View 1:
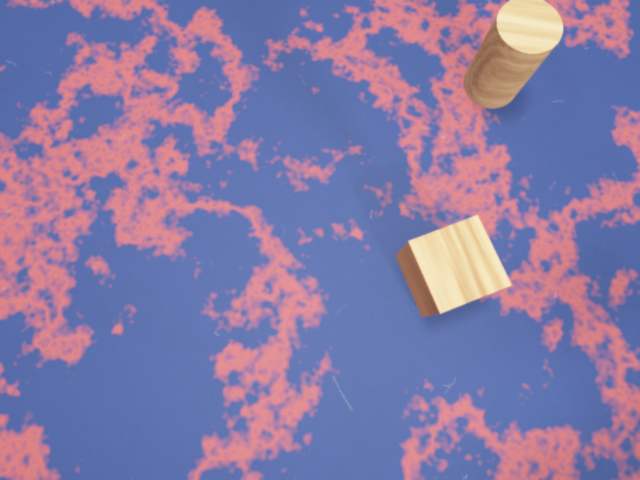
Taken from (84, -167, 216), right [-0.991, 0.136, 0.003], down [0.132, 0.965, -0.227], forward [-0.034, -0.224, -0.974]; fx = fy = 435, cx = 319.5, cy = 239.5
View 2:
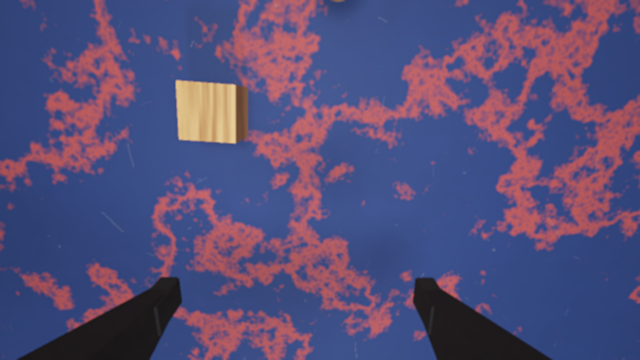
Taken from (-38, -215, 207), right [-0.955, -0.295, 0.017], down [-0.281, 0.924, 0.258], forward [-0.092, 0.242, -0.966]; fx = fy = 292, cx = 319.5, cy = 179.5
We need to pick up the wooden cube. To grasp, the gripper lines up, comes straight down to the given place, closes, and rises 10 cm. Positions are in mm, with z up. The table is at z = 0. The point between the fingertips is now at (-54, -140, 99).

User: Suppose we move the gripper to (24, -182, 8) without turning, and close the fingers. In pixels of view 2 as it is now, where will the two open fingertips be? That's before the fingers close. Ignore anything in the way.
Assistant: (136, 121) and (285, 123)

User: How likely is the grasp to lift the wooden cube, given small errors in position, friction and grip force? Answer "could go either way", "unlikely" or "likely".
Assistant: likely

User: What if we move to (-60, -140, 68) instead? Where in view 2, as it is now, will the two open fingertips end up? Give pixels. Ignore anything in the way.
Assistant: (220, 255) and (405, 256)
